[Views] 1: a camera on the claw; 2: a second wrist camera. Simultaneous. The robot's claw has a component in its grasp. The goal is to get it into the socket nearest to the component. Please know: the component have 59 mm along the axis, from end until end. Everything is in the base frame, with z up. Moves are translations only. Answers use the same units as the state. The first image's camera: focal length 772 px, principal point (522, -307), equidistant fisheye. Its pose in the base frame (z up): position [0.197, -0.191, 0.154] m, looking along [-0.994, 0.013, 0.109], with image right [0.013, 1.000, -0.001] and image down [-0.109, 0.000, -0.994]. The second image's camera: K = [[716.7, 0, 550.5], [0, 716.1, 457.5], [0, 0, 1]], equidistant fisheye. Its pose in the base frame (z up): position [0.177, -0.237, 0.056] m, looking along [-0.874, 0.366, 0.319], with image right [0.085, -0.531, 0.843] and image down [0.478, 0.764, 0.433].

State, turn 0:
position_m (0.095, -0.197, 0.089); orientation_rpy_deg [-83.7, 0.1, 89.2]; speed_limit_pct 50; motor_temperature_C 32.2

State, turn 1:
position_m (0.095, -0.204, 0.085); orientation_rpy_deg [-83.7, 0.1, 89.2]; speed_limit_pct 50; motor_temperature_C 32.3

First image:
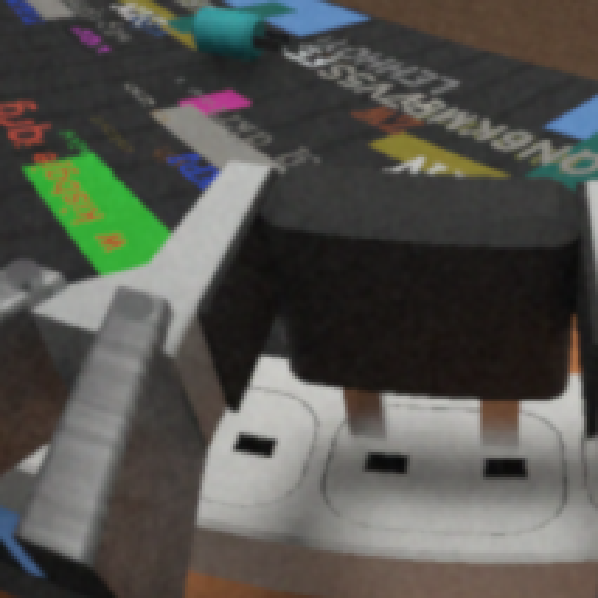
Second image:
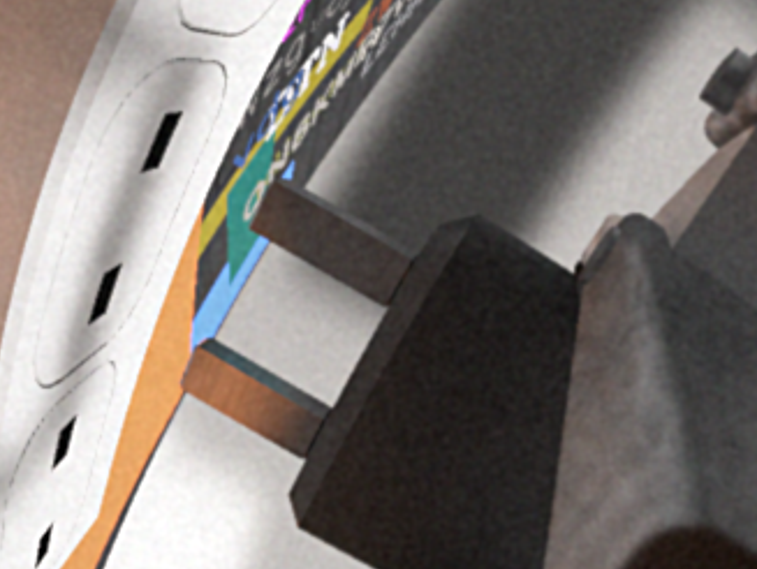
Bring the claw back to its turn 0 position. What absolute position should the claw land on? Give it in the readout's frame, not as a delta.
(0.095, -0.197, 0.089)

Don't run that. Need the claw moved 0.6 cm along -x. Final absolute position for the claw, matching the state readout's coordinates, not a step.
(0.089, -0.204, 0.085)
